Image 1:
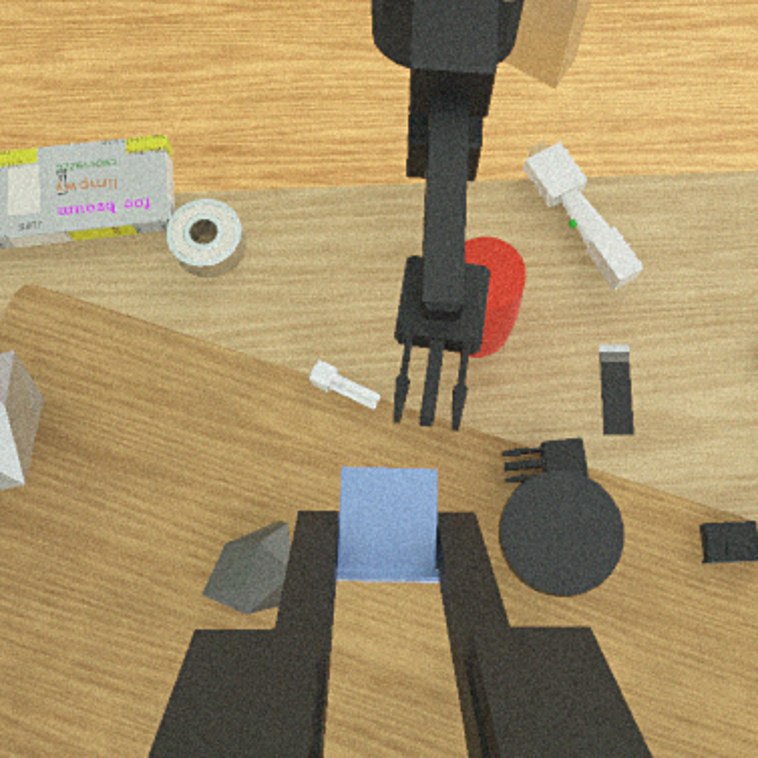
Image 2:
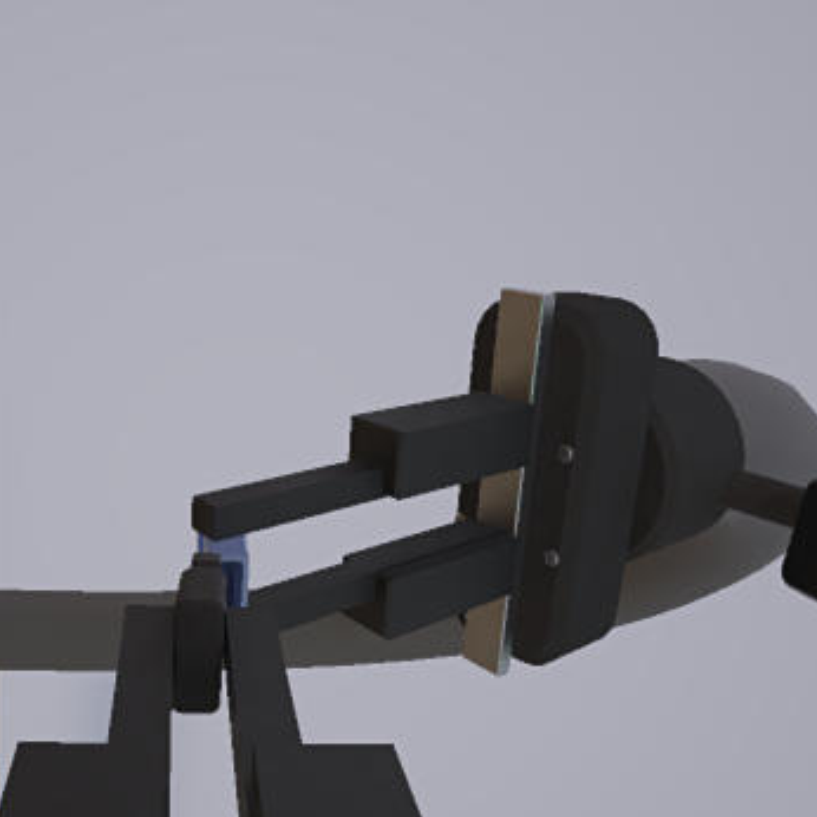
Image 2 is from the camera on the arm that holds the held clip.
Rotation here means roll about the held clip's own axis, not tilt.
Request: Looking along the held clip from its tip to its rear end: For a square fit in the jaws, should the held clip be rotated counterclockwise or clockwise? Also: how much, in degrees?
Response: 0 degrees
